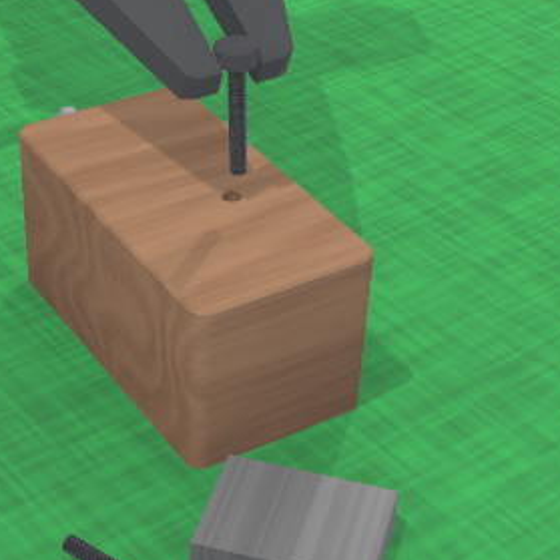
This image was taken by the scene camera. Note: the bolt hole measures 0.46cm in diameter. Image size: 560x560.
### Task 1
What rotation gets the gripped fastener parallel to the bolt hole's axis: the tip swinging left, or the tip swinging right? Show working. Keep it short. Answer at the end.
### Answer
Tip at [238, 171]
30 mm back along its center line: [236, 46]
If it were straight, that would be at [243, 47]
The difference has a component of 7.0 px left
At about 4.82 px/mm, that's 7.0 / 4.82 = 1.5 mm
Its back end leans asin(1.5 / 30) = 3° that way, so its tip points right
=> left

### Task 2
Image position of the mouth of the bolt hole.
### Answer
[231, 196]

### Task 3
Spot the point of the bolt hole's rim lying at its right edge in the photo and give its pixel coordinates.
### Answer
[241, 197]

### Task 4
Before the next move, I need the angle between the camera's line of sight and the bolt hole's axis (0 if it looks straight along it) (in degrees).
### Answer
57°

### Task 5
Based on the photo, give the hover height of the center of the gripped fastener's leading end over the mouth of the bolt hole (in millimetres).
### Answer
7.1 mm

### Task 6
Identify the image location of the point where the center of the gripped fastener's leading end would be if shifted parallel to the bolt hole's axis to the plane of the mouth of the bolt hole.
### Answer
[237, 198]
